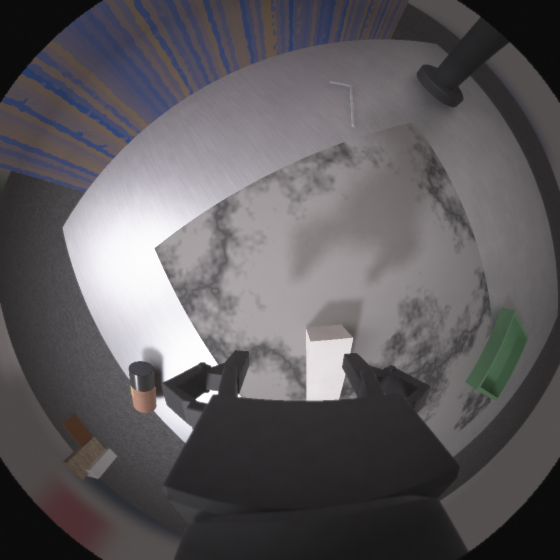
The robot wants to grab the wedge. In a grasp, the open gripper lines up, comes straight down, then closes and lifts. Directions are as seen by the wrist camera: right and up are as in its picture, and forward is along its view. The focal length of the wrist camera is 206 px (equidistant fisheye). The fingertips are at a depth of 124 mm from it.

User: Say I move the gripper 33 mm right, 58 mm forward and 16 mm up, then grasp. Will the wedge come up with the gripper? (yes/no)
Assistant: no

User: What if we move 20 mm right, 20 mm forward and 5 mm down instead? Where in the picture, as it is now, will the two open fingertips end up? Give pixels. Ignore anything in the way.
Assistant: [280, 355] and [359, 354]

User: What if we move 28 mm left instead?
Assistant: [208, 356] and [301, 363]

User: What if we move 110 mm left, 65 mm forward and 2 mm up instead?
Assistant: [158, 325] and [209, 332]

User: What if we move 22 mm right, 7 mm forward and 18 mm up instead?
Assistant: [282, 329] and [370, 330]
